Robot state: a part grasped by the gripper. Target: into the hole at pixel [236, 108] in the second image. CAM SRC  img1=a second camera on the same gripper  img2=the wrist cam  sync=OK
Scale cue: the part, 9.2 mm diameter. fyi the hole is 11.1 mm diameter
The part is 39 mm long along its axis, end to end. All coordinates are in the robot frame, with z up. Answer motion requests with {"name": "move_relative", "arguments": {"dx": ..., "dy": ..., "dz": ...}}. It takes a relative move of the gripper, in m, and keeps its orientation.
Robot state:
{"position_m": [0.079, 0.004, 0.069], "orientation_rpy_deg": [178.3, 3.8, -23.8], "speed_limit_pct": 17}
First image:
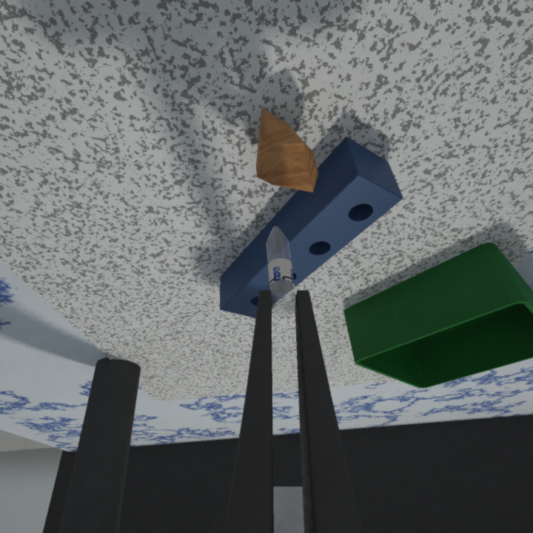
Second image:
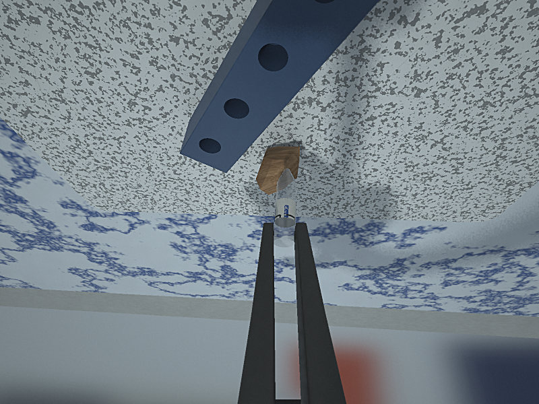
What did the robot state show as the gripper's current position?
[0.079, 0.004, 0.069]
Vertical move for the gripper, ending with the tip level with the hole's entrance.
{"name": "move_relative", "arguments": {"dx": 0.000, "dy": 0.000, "dz": -0.010}}
